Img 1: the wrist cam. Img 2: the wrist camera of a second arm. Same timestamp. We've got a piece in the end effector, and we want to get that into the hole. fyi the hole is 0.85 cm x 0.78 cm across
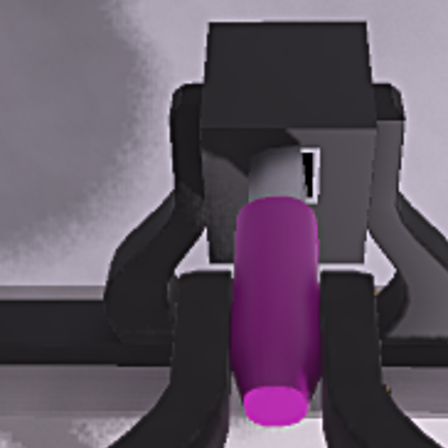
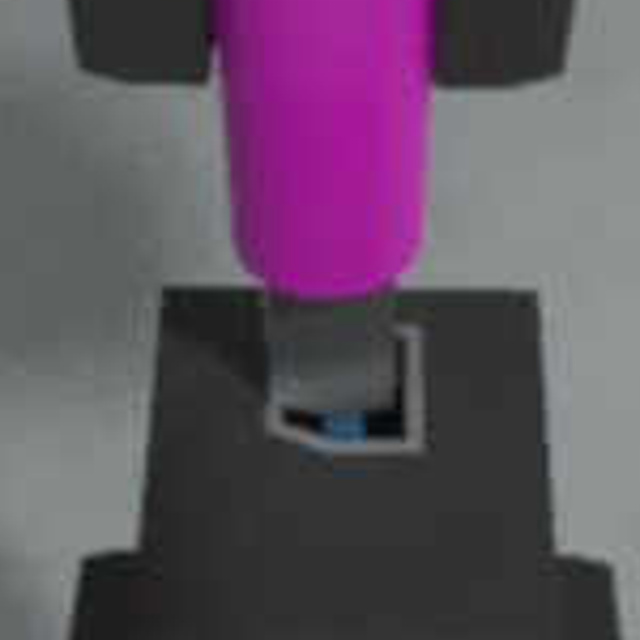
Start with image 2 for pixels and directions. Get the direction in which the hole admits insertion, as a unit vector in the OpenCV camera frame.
[0.01, 0.53, 0.85]

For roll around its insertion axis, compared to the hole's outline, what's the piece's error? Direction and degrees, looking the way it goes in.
Counterclockwise 6°

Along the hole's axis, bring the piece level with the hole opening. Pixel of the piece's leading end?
(326, 367)

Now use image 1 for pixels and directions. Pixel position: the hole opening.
(286, 176)

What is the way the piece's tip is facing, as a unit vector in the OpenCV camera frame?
[0.03, -0.75, 0.66]

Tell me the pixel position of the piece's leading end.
(278, 168)

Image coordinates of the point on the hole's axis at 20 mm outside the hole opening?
(286, 278)

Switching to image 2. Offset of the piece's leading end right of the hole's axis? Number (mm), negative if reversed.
-1

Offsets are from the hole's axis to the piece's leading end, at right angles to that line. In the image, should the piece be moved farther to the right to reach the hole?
Yes

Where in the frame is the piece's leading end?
(326, 365)

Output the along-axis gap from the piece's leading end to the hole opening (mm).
0 mm

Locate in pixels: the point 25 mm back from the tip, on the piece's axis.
(322, 29)

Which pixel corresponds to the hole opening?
(345, 387)

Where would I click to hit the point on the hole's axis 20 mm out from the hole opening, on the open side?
(348, 134)

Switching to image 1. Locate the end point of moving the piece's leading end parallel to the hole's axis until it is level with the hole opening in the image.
(278, 167)

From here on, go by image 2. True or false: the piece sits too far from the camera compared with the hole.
True

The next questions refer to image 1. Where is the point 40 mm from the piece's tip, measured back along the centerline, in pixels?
(275, 397)

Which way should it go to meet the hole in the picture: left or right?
Right

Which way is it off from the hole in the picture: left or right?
Left
